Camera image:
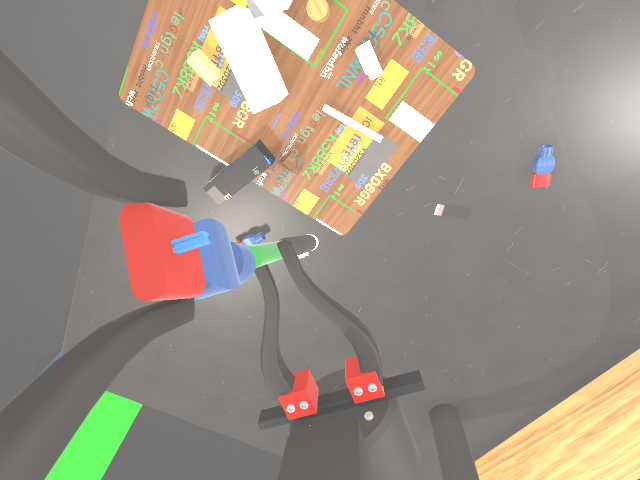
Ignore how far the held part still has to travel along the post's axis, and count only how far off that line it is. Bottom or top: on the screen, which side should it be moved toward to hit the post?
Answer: top

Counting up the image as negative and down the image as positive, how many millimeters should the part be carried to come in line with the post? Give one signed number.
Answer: -1.2 mm

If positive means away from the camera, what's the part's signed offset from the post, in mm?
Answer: -4.5 mm

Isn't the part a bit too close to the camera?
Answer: Yes

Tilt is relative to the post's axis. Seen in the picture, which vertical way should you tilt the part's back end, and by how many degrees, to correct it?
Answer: Down, 9°

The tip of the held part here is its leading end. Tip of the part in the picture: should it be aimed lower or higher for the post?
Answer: higher

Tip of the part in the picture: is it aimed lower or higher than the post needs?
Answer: lower
